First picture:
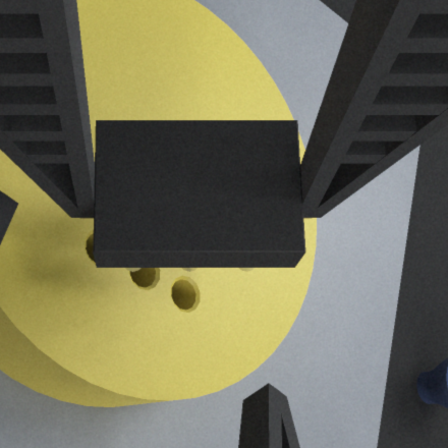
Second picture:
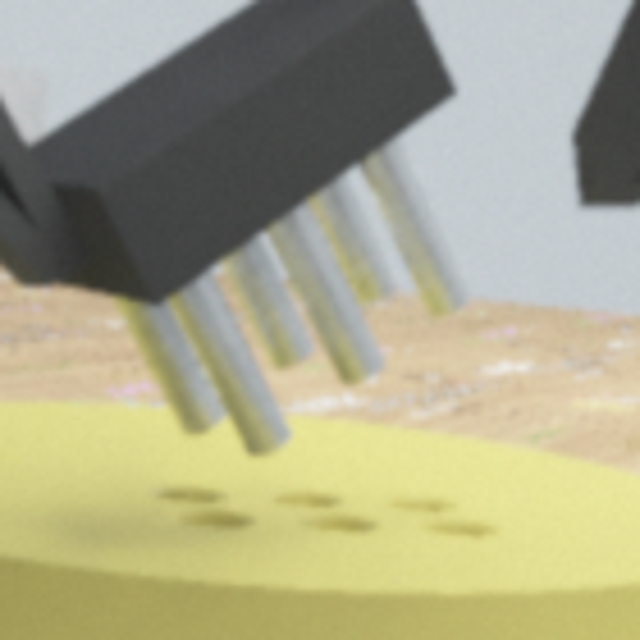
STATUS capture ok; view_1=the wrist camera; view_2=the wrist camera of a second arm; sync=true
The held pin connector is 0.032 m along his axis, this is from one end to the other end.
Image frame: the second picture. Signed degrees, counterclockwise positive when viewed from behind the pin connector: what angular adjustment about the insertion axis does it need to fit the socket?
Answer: -19
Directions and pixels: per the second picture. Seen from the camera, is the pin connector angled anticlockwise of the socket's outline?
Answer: Yes
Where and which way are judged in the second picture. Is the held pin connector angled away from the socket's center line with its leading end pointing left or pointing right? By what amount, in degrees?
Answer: Right, 28°
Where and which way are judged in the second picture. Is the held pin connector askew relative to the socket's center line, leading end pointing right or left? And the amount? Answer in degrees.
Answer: Right, 28°
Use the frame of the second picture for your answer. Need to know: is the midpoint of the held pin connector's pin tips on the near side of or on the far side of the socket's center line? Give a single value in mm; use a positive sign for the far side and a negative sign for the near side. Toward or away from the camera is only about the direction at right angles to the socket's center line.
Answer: 0.0
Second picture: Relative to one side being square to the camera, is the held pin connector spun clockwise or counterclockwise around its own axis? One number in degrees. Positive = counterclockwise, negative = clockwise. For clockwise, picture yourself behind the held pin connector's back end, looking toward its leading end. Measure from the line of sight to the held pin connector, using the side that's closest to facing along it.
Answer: 27
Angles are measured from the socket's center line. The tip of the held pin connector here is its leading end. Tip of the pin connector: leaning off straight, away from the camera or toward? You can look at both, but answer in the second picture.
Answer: Away
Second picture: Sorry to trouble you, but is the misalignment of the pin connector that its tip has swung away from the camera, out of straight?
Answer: Yes
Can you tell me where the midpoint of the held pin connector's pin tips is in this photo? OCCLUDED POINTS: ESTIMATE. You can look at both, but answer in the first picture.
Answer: (189, 233)
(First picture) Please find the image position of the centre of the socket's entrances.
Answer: (151, 248)
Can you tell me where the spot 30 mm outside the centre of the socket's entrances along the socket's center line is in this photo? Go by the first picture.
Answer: (236, 216)
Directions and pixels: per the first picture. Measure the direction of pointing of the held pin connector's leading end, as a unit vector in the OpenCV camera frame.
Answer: [0.00, 0.31, 0.95]
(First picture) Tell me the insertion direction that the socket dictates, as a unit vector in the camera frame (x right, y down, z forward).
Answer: [-0.56, 0.25, 0.79]
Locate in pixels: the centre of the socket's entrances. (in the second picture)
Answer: (318, 510)
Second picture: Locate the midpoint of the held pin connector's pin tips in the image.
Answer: (327, 363)
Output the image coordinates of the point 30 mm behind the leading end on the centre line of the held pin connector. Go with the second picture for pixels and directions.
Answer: (196, 98)
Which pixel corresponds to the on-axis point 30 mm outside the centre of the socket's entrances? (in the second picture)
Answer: (339, 204)
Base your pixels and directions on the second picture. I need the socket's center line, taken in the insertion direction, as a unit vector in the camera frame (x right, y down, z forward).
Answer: [-0.07, 1.00, 0.01]
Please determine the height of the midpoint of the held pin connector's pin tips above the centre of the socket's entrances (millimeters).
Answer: 14.4 mm
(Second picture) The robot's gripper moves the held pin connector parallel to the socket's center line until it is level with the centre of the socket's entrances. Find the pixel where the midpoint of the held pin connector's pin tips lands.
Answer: (317, 509)
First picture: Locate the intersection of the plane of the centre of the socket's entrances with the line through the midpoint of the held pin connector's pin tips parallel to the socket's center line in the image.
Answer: (151, 247)
